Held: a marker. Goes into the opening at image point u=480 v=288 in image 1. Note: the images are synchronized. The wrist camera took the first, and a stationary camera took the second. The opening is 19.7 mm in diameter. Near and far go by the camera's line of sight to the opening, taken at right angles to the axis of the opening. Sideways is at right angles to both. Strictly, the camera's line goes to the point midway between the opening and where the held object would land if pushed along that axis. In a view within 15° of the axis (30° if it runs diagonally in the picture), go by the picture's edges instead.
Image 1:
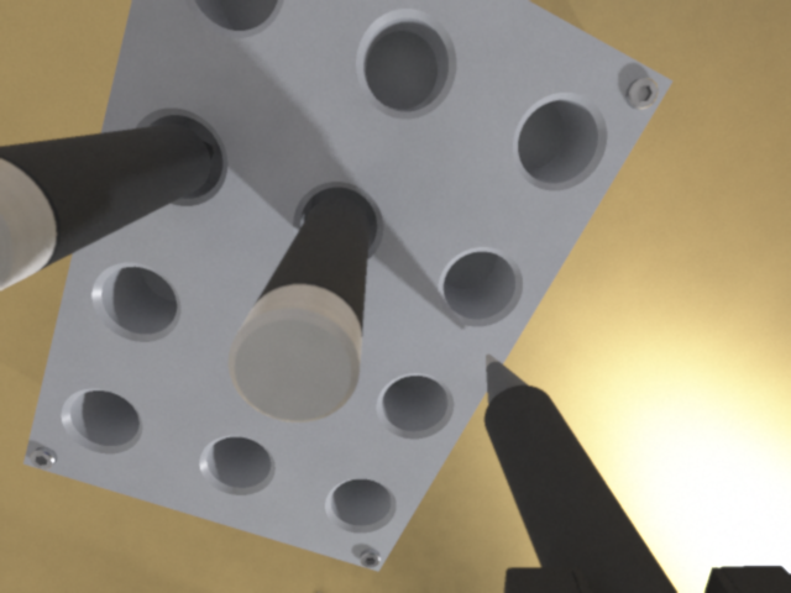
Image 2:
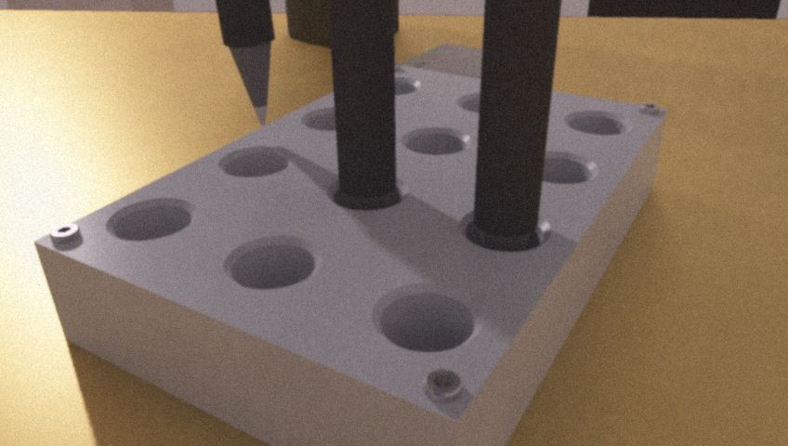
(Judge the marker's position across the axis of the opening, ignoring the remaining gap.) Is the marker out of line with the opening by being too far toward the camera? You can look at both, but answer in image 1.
No
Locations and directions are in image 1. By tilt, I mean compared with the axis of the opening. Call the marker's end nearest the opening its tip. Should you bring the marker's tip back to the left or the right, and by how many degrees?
The right, 3°
